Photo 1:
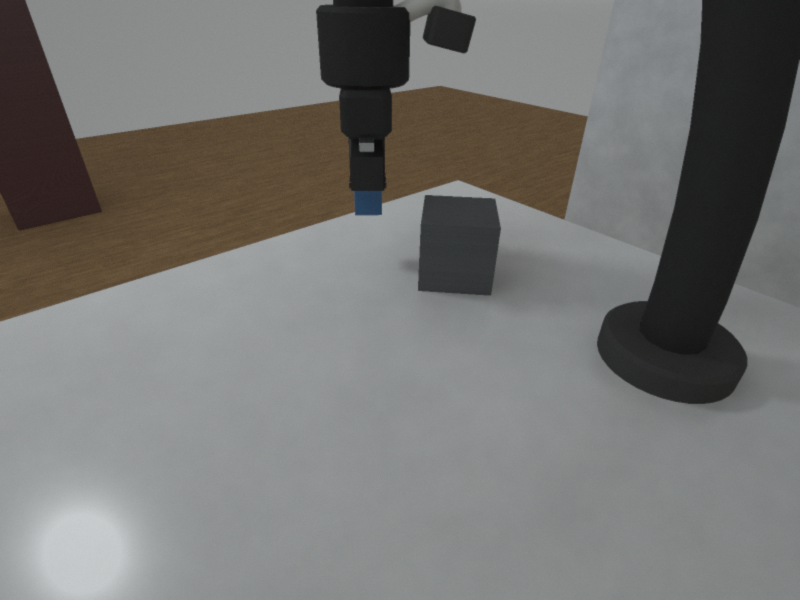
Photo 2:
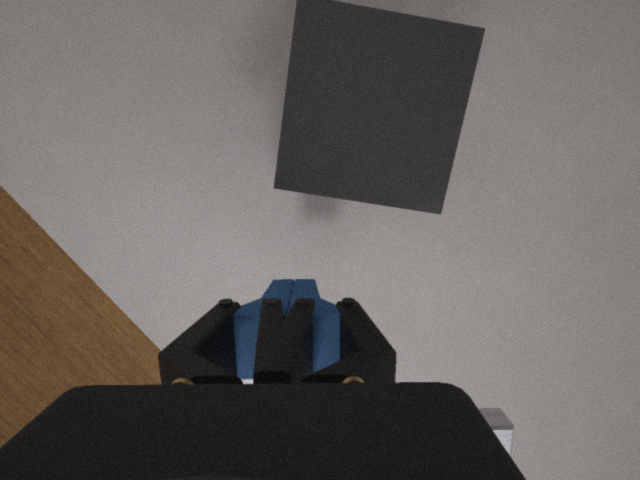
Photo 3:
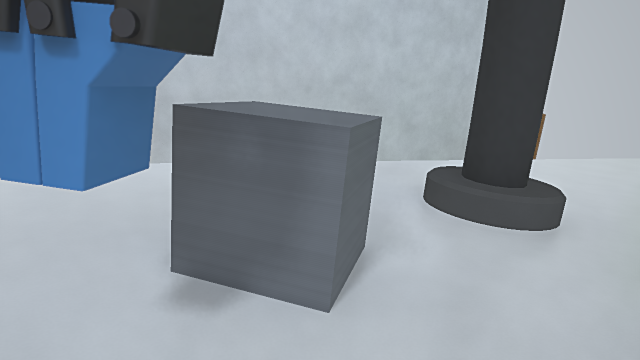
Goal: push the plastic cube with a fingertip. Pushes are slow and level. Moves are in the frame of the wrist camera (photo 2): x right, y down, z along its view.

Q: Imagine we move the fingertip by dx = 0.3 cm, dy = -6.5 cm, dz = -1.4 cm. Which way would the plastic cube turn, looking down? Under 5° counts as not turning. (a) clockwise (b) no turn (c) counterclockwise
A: a

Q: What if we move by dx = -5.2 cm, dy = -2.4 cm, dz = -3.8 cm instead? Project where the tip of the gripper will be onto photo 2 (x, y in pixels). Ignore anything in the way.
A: [119, 251]

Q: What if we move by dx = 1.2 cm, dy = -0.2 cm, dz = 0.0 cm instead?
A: [322, 299]

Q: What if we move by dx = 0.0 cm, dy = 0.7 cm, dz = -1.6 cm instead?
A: [291, 331]
